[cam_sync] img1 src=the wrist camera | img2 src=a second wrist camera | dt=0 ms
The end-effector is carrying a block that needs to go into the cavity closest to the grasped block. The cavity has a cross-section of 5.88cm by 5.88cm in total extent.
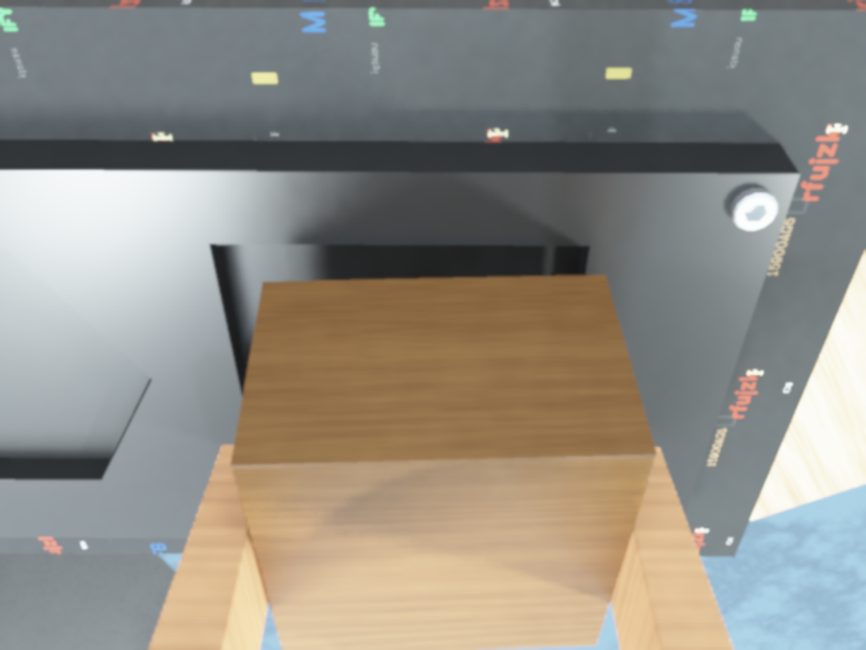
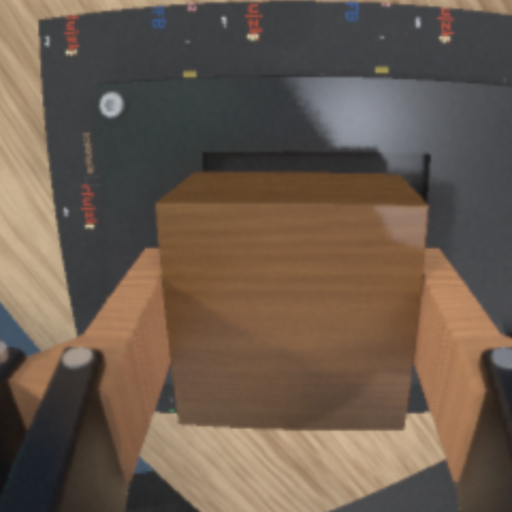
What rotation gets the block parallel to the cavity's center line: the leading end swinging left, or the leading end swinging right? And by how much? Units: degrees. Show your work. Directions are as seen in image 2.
Leading end at (296, 270)
30 mm back along its center line: (291, 320)
If it were straight, that would be at (296, 327)
The difference has a component of 5.0 px left
At about 4.76 px/mm, that's 5.0 / 4.76 = 1.1 mm
Its rear end leans asin(1.1 / 30) = 2° that way, so its leading end points right
=> 2° left
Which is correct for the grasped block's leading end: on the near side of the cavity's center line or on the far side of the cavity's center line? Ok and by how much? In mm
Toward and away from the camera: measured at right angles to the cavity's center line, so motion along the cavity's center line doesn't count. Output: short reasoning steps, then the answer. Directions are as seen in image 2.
Image 2: leading end at (296, 270), cavity at (316, 259)
Image 1: leading end at (434, 390), cavity at (403, 380)
Let g be the gap along the axis, d the offset away from image 2's camera, and s the offset to the right in image 2
s ≈ -5.6 mm
In image 2 it looks 2.1 mm out along the axis: 0.39 g + 0.92 d + 0.05 s = 2.1
In image 1 it looks 1.5 mm out along the axis: 0.7 g - 0.7 d + 0.09 s = 1.5
Solving: g = 3.8 mm, d = 1.0 mm
=> 1.0 mm to the far side
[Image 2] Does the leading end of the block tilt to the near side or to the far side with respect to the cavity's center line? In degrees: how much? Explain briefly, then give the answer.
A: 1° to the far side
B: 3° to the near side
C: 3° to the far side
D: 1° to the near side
If it were straight, the block would be seen about 24° from end-on
It's seen about 21° from end-on
Its rear end leans 24 - 21 = 3° to the near side, so its leading end points to the far side
=> C
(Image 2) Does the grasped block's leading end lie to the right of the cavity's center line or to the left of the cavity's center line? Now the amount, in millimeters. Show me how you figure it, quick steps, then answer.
Leading end at (296, 270), cavity at (316, 259)
Gap along the axis ≈ 3.8 mm
Pushed straight in, it lands at (295, 264)
Its miss has a component of 20.5 px left
Scale that way ≈ 3.7 px/mm
Offset = 20.5 / 3.7 = 5.5 mm
=> 5.5 mm left
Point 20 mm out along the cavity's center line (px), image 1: (399, 469)
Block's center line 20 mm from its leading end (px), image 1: (438, 487)
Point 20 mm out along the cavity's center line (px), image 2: (319, 292)
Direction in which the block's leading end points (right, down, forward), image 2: [0.04, -0.30, 0.95]
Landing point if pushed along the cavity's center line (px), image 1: (434, 375)
